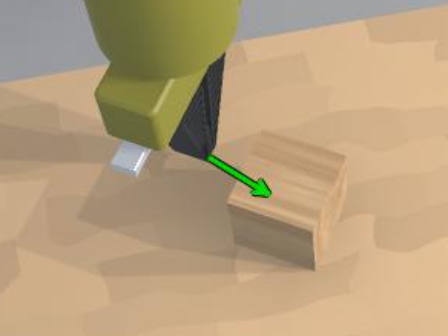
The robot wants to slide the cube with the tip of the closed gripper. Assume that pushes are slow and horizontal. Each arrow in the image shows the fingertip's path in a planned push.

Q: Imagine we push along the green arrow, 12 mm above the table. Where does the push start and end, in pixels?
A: From (210, 158) to (267, 193)

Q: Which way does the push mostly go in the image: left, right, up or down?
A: right

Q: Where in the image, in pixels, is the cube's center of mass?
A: (289, 200)

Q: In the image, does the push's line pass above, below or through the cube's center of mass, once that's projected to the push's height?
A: Through it

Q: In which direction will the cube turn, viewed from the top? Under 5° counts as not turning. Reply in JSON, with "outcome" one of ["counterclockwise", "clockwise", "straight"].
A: {"outcome": "straight"}
